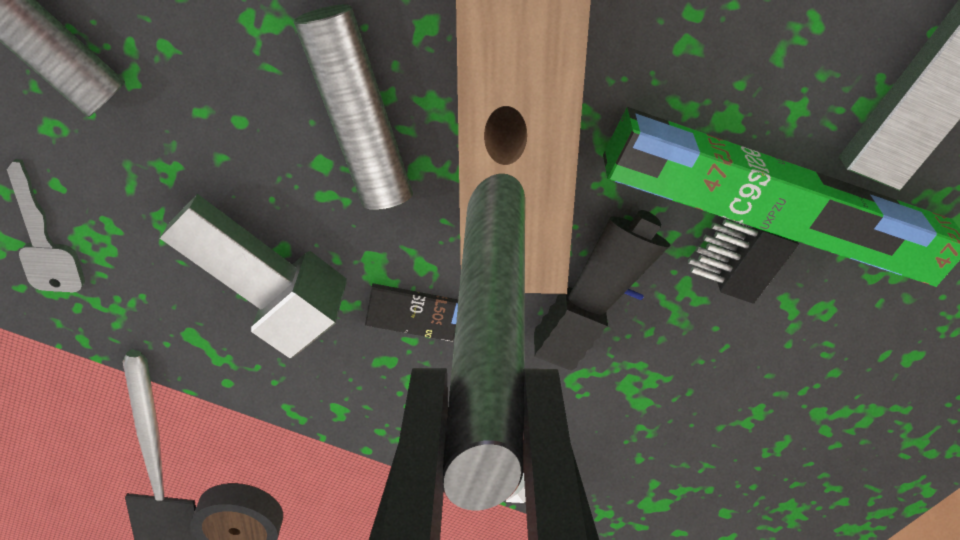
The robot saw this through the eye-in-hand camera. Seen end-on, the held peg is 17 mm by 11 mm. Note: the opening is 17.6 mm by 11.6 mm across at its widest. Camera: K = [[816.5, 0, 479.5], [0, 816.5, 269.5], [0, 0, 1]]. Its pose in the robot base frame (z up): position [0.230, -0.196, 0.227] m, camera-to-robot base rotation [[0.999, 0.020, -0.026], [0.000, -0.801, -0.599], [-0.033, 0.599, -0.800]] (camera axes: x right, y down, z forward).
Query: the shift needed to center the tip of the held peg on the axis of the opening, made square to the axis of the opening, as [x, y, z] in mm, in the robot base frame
[1.8, -16.4, 0.0]

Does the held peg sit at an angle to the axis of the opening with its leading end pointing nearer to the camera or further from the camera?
Nearer

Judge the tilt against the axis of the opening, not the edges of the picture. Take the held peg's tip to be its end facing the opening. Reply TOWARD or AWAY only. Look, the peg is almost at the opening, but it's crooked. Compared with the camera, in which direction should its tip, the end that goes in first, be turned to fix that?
AWAY

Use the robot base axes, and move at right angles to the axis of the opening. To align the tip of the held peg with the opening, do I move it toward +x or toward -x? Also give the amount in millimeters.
+x, 1.8 mm

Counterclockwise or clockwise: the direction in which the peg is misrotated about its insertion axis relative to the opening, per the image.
clockwise

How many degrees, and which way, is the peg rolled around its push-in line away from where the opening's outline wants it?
14° clockwise.

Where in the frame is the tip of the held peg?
(495, 207)

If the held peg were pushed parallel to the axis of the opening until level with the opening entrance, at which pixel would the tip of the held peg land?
(499, 78)

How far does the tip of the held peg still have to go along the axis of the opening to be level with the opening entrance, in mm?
61.4 mm

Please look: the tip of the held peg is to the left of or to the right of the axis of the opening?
Left

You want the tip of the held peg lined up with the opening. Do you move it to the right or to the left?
Right

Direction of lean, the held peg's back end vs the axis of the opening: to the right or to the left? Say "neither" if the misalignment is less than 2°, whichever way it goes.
neither

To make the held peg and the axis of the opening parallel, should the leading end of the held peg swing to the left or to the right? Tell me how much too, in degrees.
Left, 1°

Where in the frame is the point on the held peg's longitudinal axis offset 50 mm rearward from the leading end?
(485, 410)

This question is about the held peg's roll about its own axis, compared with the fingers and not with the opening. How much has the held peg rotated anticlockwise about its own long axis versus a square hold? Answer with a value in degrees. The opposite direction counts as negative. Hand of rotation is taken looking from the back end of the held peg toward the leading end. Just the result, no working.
-14

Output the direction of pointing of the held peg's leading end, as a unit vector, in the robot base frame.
[0.01, 0.08, -1.00]

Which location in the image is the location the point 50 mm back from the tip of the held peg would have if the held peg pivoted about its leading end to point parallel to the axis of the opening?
(489, 391)

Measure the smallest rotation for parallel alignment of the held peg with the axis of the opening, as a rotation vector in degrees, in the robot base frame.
[-5, 1, 0]

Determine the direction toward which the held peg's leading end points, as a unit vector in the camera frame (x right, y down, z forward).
[0.05, -0.66, 0.75]

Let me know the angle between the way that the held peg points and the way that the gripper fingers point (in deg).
17°

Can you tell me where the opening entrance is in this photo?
(505, 136)

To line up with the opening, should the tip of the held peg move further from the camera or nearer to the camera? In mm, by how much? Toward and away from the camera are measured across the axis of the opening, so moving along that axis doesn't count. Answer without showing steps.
Further, 16.4 mm

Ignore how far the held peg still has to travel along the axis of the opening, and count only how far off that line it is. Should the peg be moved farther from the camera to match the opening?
Yes

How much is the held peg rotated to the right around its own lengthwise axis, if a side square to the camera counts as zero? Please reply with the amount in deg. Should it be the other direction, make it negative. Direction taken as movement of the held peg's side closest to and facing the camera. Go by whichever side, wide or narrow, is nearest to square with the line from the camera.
12
